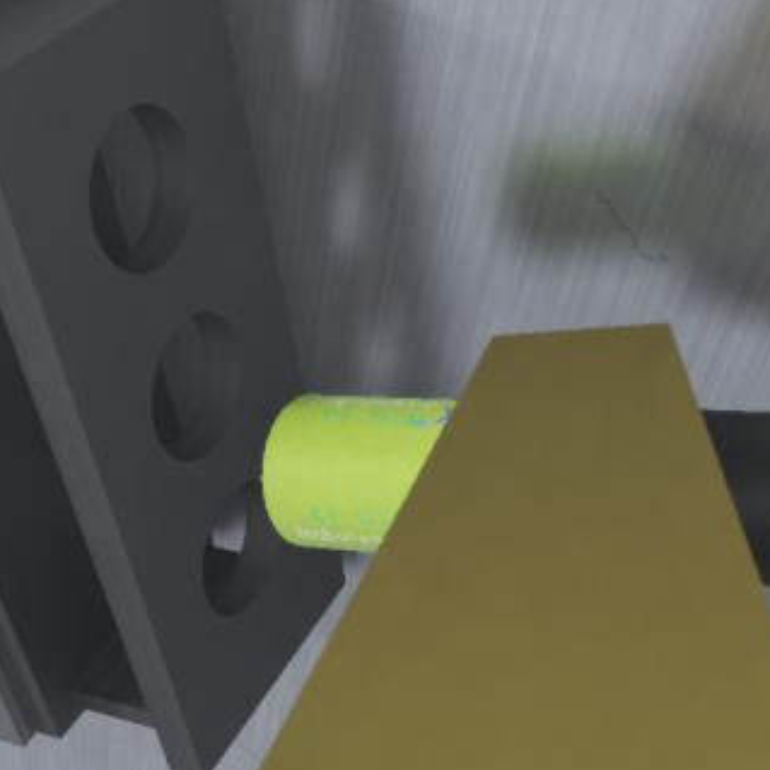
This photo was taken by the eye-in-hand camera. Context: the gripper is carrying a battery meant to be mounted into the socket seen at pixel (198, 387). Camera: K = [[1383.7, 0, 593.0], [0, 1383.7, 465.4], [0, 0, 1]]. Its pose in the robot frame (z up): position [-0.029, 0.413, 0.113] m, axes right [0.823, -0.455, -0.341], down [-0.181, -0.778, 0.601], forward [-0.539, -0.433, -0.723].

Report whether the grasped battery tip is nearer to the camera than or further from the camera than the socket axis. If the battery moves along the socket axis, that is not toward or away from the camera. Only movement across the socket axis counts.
nearer

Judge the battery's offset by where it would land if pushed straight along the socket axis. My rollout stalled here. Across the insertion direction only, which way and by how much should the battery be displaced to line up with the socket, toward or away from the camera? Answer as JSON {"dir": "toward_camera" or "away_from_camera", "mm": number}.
{"dir": "away_from_camera", "mm": 6.1}

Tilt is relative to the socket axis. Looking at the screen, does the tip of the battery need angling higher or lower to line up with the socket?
Higher

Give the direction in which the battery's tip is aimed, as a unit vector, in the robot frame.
[-0.96, 0.29, 0.01]

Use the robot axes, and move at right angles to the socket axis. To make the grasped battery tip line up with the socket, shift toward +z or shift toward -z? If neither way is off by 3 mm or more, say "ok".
-z

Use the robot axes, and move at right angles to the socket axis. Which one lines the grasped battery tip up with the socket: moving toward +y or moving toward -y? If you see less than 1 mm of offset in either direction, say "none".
none

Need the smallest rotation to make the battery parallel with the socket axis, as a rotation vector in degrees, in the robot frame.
[0, 0, -9]

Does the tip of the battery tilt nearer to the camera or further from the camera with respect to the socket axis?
further

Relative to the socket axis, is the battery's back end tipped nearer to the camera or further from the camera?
nearer

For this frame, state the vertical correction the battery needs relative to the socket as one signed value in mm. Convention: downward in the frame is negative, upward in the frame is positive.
+5.9 mm

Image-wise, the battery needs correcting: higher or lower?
Higher
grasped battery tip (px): (305, 470)
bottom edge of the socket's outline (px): (183, 461)
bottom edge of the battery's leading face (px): (297, 545)
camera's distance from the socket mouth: 14.7 cm
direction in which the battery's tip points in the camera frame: [-0.92, -0.05, 0.38]

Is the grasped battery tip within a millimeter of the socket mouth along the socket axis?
no
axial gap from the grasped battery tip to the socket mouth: 17.1 mm
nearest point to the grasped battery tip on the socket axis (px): (347, 415)
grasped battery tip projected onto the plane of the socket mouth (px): (152, 438)
